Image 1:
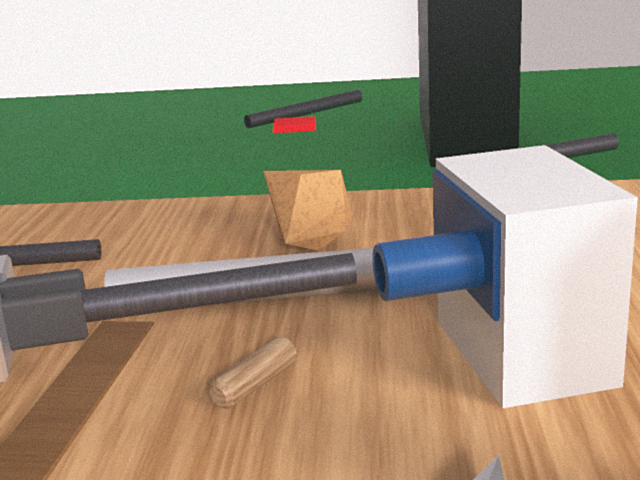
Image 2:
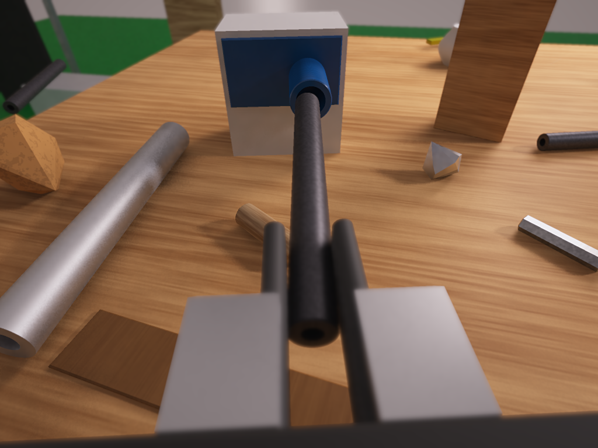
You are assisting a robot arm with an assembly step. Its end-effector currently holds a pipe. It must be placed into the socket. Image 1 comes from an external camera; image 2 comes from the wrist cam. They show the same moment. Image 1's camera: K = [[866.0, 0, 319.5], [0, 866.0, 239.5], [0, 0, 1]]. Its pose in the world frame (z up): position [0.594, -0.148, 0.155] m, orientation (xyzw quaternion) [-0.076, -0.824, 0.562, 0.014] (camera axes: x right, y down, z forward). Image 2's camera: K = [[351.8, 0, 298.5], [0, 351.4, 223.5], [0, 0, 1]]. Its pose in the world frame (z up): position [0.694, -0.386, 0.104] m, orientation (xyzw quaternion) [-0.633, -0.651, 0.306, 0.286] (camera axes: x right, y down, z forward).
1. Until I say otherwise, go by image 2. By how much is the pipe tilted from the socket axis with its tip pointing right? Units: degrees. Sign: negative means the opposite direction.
+2
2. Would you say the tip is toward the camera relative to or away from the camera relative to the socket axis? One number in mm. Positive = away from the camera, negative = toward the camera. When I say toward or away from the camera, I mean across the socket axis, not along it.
-1.9
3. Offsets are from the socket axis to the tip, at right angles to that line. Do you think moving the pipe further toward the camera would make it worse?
Yes
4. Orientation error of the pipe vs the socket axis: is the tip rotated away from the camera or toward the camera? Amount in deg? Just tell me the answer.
1° toward
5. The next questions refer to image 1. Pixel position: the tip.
[353, 268]
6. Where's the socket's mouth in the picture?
[379, 272]
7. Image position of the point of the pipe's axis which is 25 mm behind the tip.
[272, 279]
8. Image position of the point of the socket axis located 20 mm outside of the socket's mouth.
[316, 281]
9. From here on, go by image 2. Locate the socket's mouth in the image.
[310, 101]
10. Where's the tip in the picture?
[307, 104]
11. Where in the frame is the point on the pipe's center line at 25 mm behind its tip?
[307, 133]
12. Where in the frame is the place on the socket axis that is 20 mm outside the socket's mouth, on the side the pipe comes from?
[313, 121]
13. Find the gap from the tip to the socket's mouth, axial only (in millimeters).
7.8
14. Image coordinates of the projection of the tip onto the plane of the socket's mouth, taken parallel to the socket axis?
[306, 97]
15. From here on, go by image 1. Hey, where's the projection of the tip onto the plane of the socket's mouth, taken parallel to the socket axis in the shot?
[378, 264]
